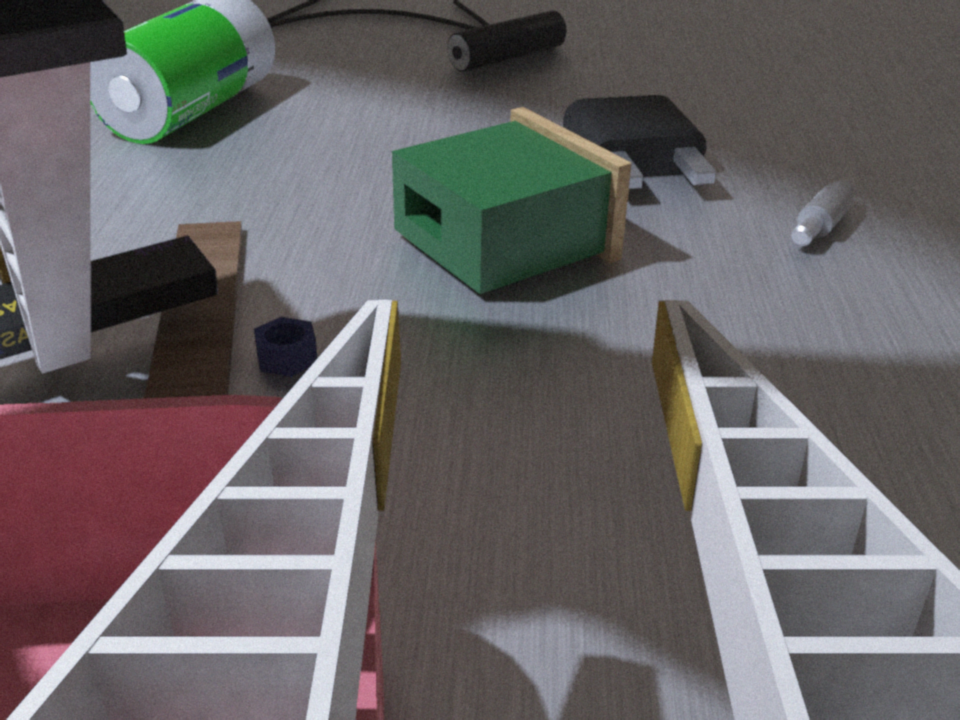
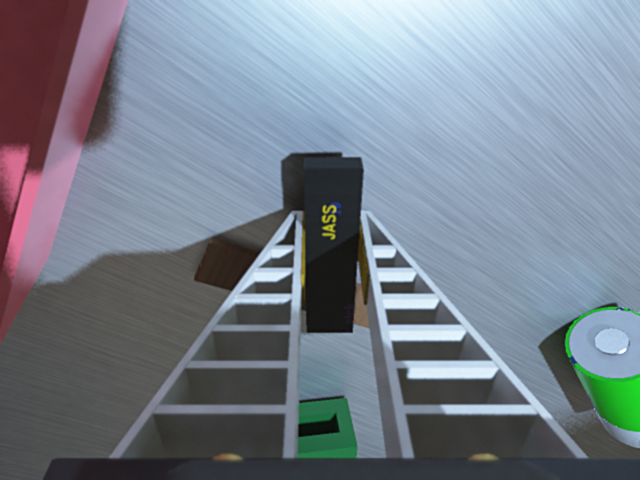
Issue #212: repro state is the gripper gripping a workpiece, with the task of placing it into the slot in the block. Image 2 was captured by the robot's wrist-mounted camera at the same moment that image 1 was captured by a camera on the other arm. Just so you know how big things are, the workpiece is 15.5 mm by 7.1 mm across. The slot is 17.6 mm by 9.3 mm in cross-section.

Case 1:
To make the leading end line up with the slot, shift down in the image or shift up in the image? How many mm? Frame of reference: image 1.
down, 2.2 mm
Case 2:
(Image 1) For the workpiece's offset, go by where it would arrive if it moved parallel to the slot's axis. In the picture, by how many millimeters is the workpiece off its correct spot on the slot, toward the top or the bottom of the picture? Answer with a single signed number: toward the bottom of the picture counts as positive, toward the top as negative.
-2.2 mm
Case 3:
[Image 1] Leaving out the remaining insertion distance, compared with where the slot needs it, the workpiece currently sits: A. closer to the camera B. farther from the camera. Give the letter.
B
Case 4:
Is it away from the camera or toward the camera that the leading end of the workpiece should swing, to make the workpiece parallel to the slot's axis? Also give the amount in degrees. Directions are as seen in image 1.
0°
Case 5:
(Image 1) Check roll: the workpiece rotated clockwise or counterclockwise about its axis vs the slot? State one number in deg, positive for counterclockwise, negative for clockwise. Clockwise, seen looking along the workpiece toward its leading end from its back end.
-7
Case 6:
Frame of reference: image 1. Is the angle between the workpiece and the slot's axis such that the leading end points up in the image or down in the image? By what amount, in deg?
0°
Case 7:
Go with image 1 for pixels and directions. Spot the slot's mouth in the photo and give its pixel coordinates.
[422, 212]
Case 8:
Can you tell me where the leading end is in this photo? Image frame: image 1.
[203, 264]
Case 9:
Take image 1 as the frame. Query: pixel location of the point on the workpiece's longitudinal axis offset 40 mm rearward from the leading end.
[24, 314]
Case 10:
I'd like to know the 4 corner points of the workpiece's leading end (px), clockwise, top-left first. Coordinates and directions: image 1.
[188, 234], [216, 269], [218, 294], [191, 259]
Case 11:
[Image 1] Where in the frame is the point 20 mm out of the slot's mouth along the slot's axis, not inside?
[353, 232]
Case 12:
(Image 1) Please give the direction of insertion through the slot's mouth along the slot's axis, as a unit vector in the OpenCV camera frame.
[0.82, -0.31, 0.48]
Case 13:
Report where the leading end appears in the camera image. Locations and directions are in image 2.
[329, 325]
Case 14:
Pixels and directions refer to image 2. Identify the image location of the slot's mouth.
[316, 424]
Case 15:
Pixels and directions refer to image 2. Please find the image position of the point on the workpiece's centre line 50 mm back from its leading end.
[332, 197]
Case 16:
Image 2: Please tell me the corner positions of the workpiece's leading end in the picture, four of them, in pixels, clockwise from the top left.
[306, 318], [351, 318], [352, 333], [306, 333]
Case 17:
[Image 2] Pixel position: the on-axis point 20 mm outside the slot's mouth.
[317, 394]
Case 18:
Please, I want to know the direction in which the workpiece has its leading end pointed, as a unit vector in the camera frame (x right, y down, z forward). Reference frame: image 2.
[0.00, 0.82, 0.57]
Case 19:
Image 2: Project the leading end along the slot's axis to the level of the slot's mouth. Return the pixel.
[326, 424]
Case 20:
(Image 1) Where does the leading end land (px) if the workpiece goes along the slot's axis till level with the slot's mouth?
[414, 205]
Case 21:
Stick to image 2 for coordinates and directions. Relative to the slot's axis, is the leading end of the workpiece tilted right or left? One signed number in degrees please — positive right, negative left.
0
